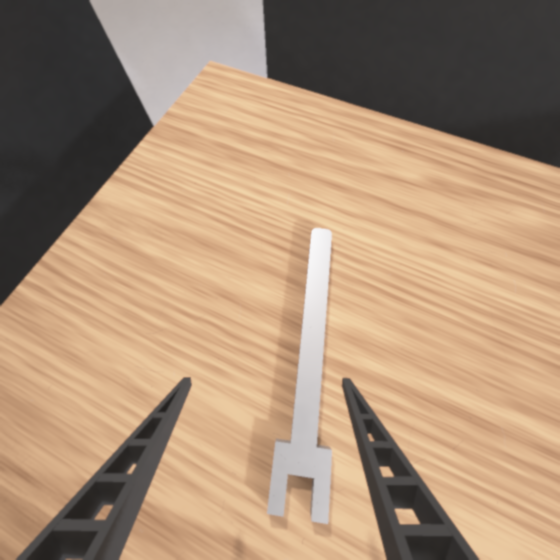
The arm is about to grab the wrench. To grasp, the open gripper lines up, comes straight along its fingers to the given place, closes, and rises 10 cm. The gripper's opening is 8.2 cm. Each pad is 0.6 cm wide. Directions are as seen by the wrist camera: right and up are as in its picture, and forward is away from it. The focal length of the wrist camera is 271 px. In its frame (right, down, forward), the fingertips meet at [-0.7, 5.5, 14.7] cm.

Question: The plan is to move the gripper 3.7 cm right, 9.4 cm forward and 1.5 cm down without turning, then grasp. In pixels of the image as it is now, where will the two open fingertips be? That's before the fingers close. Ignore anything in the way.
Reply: [267, 358] and [359, 358]

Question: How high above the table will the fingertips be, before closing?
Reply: 0.7 cm

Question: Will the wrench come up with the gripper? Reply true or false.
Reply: true

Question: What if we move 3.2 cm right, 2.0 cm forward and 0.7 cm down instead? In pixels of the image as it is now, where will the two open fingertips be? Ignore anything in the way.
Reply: [253, 380] and [385, 381]

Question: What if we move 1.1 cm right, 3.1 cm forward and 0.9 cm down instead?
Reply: [223, 377] and [348, 377]

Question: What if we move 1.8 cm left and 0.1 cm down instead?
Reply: [158, 383] and [308, 384]

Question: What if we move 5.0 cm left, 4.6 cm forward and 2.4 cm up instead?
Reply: [142, 323] and [256, 323]

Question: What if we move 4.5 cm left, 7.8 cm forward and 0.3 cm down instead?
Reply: [167, 349] and [265, 350]

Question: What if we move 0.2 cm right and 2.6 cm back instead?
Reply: [176, 402] and [359, 404]

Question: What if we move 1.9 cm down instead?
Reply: [191, 415] and [341, 416]

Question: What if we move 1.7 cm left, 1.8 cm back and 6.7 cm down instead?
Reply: [143, 533] and [314, 536]
